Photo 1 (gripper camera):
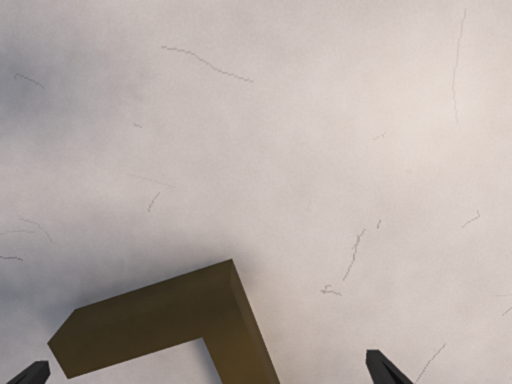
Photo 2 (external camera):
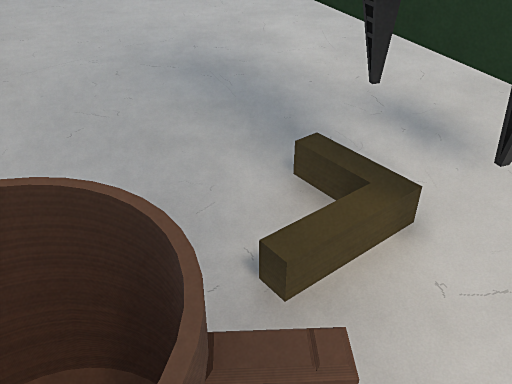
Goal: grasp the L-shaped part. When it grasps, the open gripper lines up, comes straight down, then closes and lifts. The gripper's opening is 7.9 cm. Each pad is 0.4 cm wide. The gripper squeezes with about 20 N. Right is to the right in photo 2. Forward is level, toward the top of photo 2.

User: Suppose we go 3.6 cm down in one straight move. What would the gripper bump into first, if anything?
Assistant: Nothing
